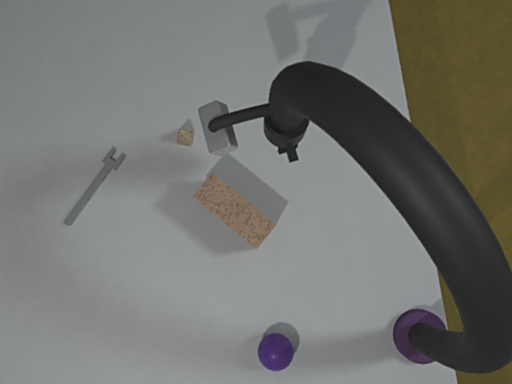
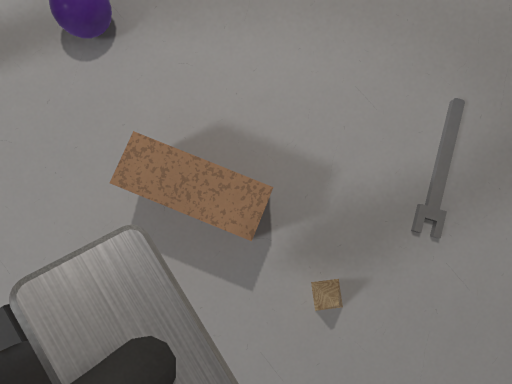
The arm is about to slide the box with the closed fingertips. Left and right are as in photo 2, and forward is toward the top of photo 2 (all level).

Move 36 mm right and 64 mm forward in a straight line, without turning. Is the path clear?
Yes.
